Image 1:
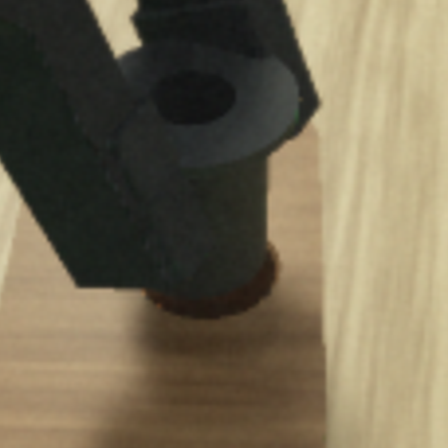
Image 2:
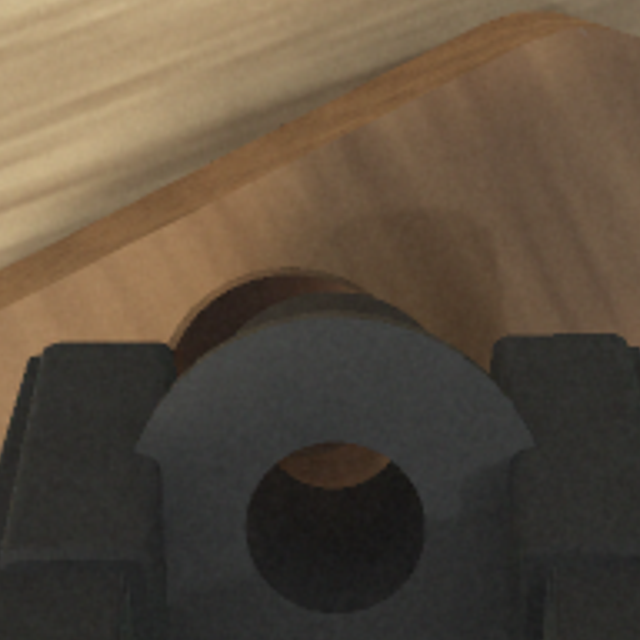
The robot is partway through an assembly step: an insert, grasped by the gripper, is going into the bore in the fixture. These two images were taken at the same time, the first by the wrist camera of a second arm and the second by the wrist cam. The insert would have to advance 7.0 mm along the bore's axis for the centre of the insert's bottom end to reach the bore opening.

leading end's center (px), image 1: (195, 248)
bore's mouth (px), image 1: (206, 266)
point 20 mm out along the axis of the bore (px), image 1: (205, 169)
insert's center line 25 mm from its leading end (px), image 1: (191, 117)
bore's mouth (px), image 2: (289, 399)
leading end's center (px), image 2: (332, 418)
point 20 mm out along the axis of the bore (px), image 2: (284, 465)
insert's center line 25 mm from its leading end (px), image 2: (334, 513)
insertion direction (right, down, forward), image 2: [0.05, -0.20, 0.98]
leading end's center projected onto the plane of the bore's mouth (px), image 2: (331, 397)
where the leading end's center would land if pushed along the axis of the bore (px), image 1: (196, 281)

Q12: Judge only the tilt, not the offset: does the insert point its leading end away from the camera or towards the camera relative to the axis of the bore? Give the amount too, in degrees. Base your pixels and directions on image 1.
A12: away, 0.2°

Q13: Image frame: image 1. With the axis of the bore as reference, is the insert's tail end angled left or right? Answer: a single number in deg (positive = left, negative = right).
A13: 0.1

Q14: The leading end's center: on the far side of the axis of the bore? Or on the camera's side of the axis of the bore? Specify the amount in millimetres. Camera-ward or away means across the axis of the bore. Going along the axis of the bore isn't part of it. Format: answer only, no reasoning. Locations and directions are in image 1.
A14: camera's side, 3.2 mm

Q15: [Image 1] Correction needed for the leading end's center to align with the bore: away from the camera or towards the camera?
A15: away

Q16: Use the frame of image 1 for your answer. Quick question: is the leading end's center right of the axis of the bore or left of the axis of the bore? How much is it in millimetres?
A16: left, 1.7 mm

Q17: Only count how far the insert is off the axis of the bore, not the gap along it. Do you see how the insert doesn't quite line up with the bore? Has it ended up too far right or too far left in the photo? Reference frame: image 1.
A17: It's ended up too far left.

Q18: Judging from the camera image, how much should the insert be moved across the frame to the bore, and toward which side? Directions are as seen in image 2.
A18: 3.6 mm toward the left

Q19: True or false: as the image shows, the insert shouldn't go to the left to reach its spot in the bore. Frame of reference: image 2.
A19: False
